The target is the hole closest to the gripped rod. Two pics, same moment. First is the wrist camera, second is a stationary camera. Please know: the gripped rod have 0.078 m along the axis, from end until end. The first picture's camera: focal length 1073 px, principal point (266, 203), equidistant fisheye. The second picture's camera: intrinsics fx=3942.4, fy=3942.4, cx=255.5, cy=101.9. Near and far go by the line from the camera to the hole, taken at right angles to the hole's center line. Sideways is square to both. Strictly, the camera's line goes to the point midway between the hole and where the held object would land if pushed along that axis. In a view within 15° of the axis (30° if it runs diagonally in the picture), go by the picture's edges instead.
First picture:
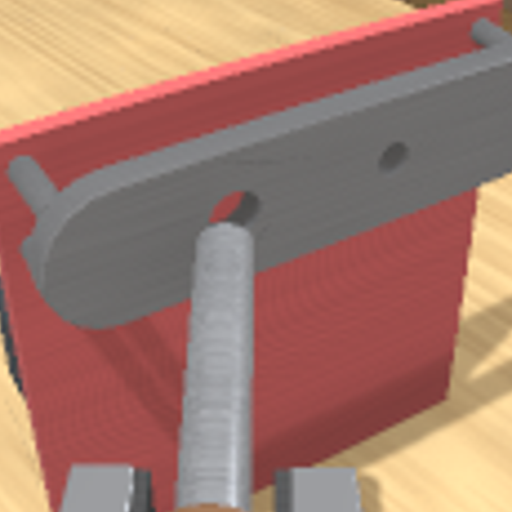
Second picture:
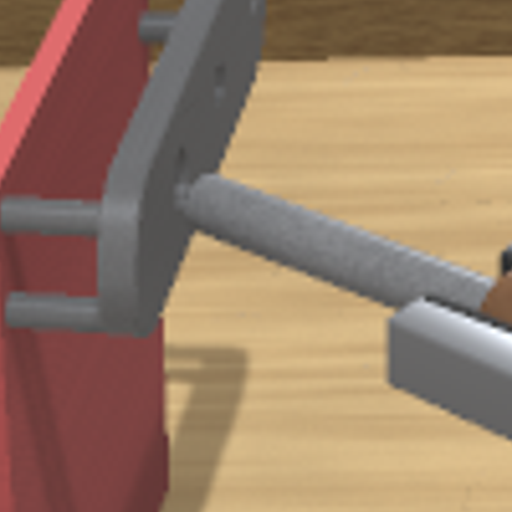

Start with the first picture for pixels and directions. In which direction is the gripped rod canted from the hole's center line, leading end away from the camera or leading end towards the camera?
away
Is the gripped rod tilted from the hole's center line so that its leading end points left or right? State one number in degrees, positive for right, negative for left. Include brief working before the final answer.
Leading end at (225, 241)
50 mm back along its center line: (213, 494)
If it were straight, that would be at (424, 448)
The difference has a component of 176.8 px left
At about 8.13 px/mm, that's 176.8 / 8.13 = 21.7 mm
Its rear end leans asin(21.7 / 50) = 26° that way, so its leading end points right
Answer: +26
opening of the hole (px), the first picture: (235, 215)
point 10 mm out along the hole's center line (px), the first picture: (268, 249)
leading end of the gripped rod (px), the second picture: (198, 199)
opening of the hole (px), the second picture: (181, 177)
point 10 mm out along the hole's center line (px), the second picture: (248, 181)
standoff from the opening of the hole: 3.2 mm
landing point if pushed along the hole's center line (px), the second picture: (176, 198)
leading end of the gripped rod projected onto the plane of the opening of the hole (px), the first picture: (215, 231)
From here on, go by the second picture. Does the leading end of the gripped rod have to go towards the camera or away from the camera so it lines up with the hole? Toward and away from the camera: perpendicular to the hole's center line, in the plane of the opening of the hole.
away
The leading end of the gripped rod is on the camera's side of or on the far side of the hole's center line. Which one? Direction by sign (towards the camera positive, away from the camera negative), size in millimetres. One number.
+2.4
